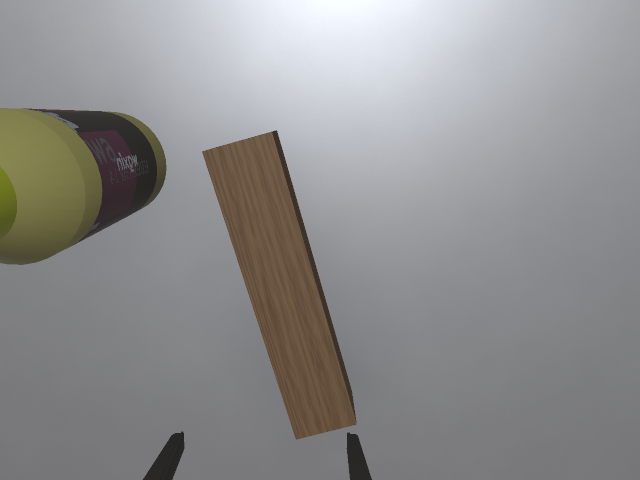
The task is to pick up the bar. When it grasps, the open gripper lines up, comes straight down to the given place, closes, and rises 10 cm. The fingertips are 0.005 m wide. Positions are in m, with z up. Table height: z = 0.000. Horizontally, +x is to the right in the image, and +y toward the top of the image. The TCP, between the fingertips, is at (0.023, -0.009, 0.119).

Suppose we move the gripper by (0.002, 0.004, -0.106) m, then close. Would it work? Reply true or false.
true

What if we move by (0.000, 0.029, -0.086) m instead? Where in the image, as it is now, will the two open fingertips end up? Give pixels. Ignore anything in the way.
(229, 256) and (334, 257)

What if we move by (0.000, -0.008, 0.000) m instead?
(186, 464) and (346, 464)

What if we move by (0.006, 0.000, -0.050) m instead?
(233, 356) and (354, 356)

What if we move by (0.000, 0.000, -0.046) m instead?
(215, 361) and (338, 361)
